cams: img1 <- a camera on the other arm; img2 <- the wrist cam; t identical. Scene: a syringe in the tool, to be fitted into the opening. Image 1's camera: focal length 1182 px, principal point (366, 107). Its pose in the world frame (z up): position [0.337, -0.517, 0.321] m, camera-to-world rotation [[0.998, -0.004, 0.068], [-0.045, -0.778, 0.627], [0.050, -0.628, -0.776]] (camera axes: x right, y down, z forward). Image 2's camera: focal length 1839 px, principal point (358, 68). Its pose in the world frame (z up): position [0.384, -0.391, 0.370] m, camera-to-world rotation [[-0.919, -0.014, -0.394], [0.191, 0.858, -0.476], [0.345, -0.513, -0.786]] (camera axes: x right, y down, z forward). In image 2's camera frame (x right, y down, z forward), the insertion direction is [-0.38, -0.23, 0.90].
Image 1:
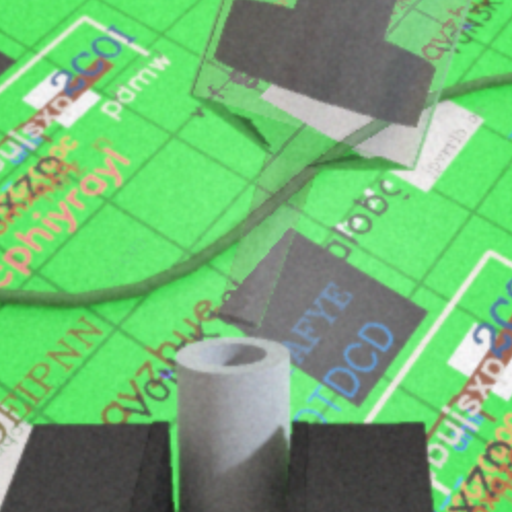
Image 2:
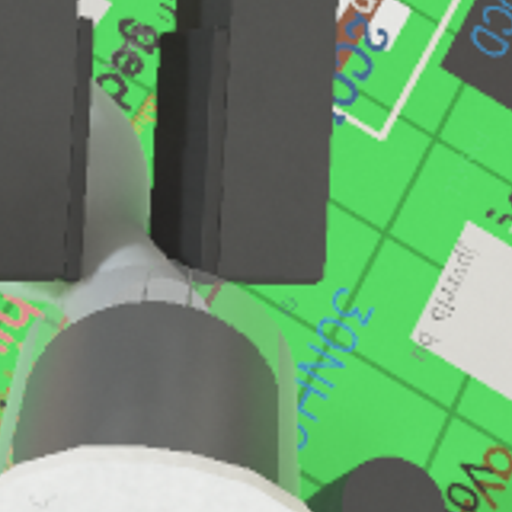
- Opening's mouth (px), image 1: (233, 354)
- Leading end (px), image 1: (238, 320)
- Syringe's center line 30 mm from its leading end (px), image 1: (335, 33)
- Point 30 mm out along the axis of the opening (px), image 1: (230, 71)
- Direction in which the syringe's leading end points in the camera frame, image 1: [-0.32, 0.95, -0.07]
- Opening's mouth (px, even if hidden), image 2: (153, 334)
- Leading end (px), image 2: (169, 279)
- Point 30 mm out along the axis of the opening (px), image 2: (253, 464)
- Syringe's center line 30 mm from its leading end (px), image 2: (148, 458)
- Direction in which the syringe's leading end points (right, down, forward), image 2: [-0.04, -0.37, 0.93]
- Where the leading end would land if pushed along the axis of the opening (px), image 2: (151, 258)
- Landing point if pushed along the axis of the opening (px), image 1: (238, 380)

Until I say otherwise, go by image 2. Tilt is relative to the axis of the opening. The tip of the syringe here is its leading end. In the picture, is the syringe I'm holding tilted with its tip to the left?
No

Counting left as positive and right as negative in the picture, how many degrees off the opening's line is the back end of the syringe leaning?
20°

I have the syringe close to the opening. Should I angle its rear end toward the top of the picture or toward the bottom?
Top

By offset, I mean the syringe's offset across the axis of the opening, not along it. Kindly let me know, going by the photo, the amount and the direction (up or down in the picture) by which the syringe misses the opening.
Up, 8 mm

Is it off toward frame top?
Yes

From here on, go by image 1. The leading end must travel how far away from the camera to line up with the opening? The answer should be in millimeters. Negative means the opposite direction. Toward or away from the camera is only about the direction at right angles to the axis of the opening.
8

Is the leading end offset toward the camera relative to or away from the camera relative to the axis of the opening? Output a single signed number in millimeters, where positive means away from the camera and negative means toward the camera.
-8
